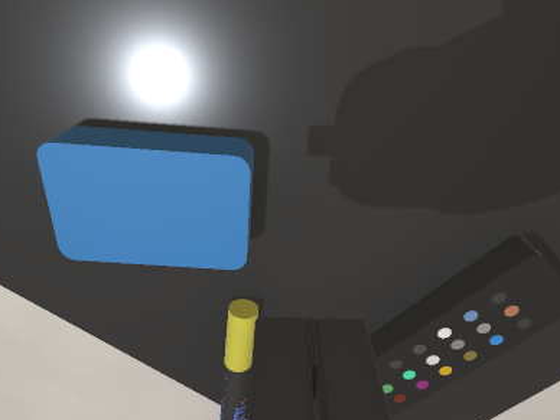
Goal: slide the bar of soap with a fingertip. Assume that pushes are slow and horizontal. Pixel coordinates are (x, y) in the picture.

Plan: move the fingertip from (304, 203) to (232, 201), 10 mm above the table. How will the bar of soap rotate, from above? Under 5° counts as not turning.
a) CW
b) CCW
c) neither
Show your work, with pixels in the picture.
In the picture, it goes mostly left.
The center of mass is at (156, 199).
The push's line passes through the center of mass.
Pushing left, through the center of mass, slides it with almost no turn.
Answer: c
